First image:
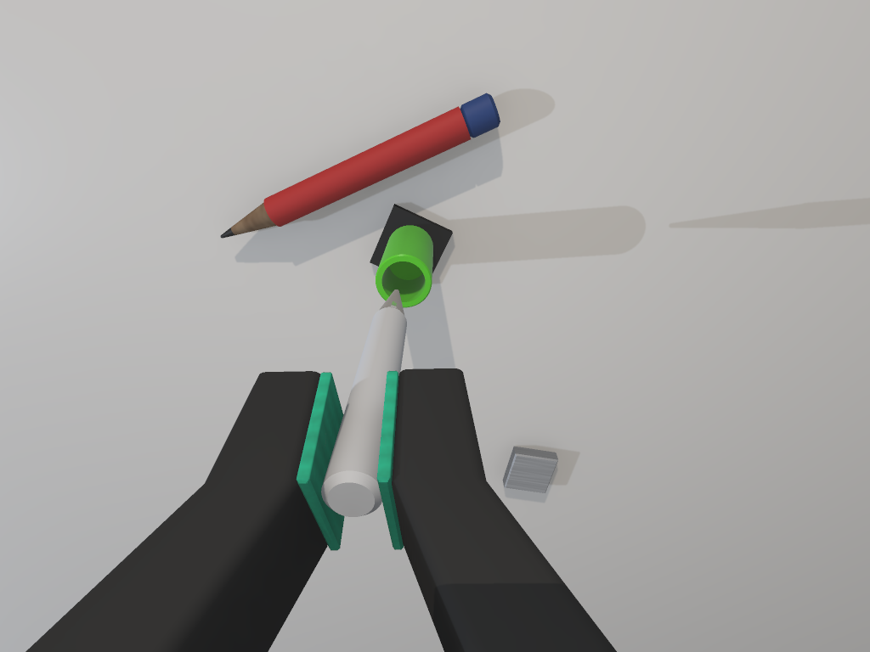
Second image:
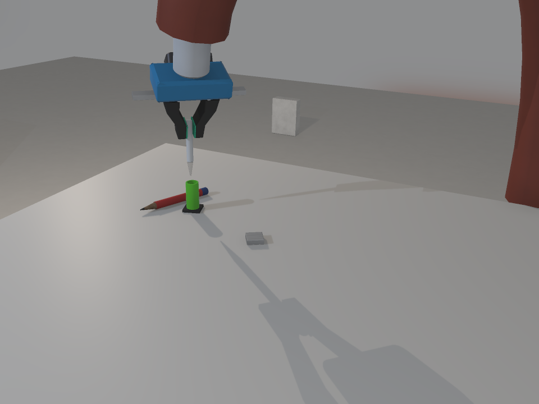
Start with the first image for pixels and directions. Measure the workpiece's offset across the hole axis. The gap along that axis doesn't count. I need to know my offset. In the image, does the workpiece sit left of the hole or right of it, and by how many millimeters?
Left of it, 1.4 mm

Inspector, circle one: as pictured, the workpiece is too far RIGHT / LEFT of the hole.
Left

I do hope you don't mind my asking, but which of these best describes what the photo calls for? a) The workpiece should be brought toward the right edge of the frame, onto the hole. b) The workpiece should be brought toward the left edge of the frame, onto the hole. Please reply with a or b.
a
